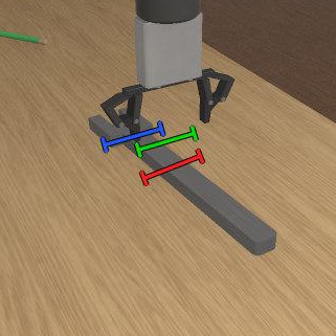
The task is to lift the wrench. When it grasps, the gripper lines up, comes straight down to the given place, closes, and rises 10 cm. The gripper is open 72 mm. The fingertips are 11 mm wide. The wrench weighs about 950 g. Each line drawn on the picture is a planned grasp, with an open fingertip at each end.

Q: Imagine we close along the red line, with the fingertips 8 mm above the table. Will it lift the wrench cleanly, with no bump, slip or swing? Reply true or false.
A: true
